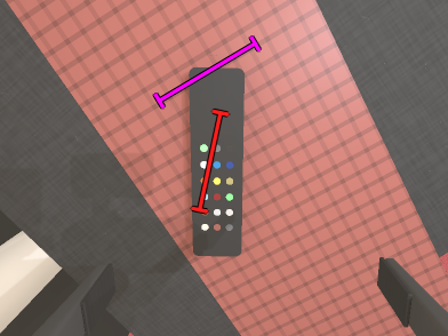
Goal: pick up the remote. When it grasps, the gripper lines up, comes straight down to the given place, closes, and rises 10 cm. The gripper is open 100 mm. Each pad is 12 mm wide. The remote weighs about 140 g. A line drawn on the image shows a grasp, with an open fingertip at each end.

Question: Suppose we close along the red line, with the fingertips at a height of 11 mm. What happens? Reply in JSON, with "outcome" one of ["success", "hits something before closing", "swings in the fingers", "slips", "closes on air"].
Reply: {"outcome": "hits something before closing"}
